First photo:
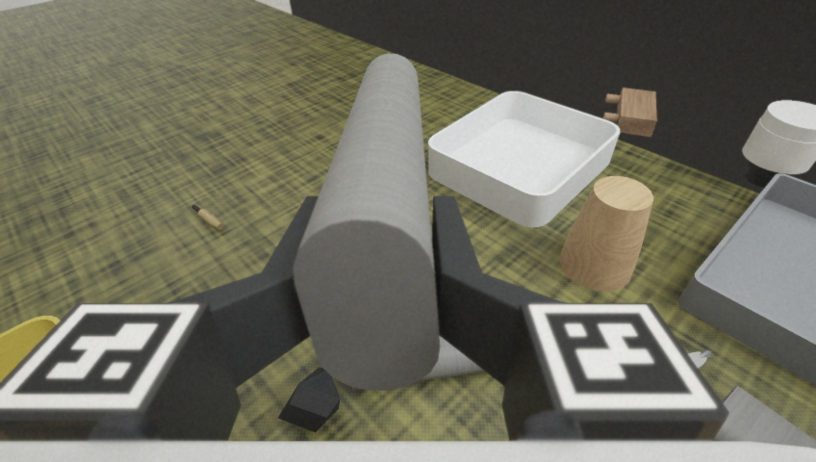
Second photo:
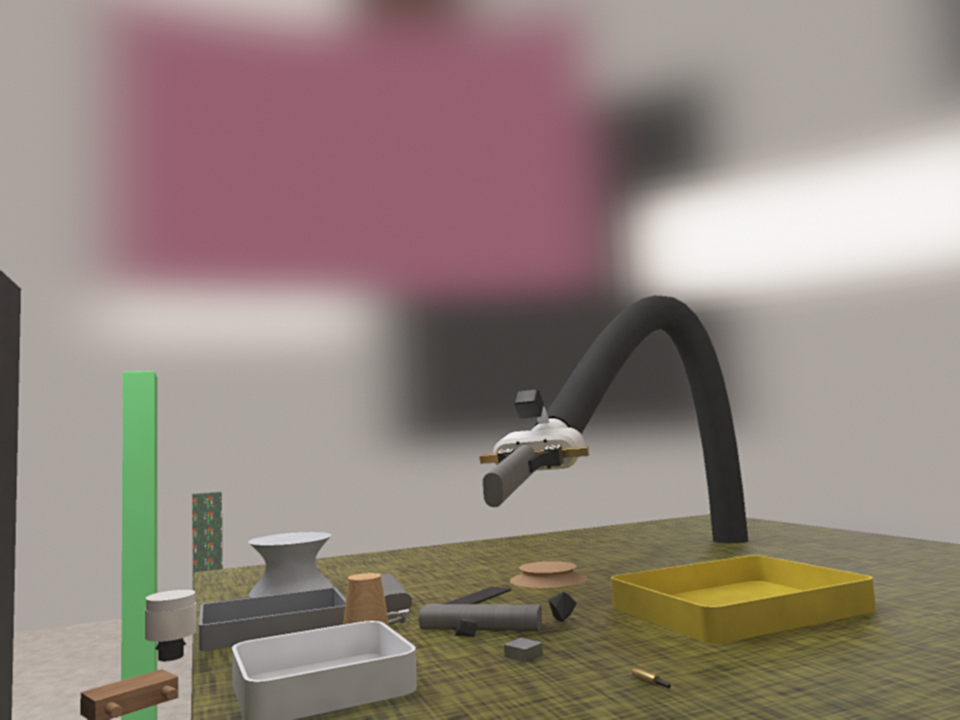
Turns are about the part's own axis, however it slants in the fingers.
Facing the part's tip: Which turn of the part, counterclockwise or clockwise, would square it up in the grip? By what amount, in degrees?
Counterclockwise, 5.4 degrees

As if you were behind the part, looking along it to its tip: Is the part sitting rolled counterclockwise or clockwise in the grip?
Counterclockwise
